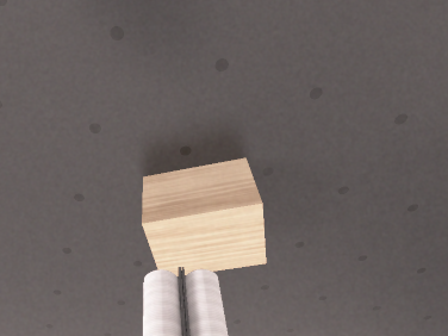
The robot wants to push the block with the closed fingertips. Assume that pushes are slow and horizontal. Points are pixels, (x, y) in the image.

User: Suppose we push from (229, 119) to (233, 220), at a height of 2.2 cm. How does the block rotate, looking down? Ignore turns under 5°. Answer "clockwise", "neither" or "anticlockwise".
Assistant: clockwise
